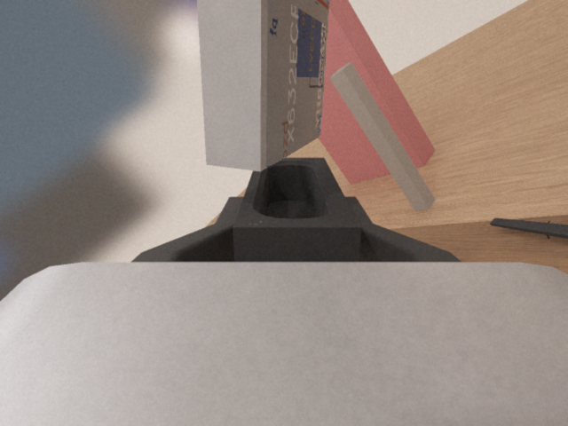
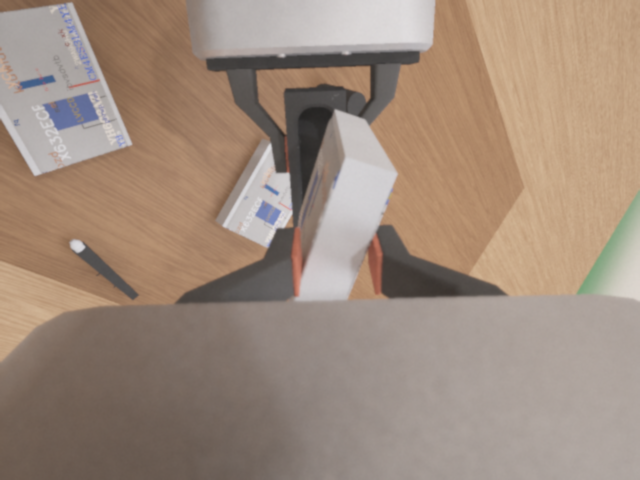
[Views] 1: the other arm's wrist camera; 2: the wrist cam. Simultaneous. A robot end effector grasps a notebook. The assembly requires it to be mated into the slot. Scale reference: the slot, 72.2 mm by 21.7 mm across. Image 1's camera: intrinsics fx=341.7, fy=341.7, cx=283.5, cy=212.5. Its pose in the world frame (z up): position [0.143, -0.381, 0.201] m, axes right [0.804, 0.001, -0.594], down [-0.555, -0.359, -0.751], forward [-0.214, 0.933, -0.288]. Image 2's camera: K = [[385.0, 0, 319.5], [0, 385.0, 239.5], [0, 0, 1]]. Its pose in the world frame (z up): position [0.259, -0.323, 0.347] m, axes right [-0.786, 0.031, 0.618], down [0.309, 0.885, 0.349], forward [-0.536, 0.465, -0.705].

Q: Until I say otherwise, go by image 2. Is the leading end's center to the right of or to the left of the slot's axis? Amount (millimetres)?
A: 6 mm right
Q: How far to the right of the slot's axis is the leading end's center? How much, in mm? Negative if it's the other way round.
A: 6
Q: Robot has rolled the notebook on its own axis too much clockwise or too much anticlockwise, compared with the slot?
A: clockwise
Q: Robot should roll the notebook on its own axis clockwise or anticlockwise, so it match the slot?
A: anticlockwise
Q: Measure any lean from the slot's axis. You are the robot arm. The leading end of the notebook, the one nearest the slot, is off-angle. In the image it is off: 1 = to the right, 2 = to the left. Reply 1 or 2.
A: 1
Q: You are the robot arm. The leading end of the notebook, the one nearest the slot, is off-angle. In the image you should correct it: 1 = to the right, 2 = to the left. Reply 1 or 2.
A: 2
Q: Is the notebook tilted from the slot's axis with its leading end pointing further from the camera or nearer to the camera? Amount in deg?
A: 1° further
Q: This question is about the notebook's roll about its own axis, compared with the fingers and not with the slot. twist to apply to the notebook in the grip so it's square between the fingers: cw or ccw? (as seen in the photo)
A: ccw
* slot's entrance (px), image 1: (291, 181)
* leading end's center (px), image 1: (276, 146)
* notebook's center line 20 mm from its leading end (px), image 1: (277, 88)
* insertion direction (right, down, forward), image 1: [0.00, 0.93, 0.36]
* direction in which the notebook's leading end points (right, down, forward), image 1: [-0.03, 0.93, 0.37]
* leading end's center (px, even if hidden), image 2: (329, 175)
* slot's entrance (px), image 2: (318, 170)
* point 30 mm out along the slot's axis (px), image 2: (319, 188)
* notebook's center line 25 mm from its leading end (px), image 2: (330, 190)
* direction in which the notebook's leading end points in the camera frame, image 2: [0.00, -0.45, 0.89]
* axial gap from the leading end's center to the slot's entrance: 14 mm
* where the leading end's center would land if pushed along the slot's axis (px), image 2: (328, 168)
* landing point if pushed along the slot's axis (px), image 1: (276, 182)
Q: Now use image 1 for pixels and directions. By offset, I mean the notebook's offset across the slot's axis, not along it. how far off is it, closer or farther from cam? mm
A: closer, 1 mm
